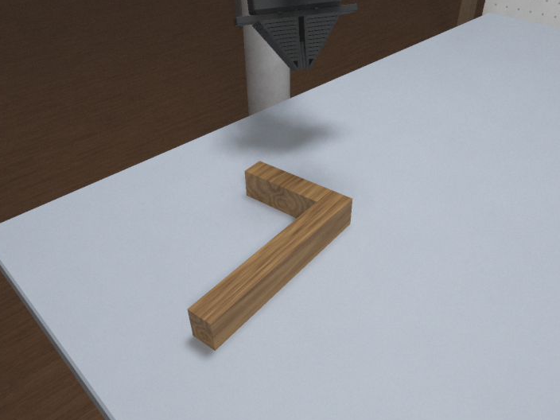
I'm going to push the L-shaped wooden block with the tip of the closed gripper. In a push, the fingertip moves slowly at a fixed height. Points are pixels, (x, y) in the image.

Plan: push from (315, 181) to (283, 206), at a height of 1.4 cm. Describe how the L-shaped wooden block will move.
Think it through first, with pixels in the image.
In the image, it goes mostly left.
The center of mass is at (282, 236).
The push's line passes above the center of mass.
Pushing left, above the center of mass, turns it counterclockwise.
Answer: It slides, and turns counterclockwise by about 10° (seen from above).
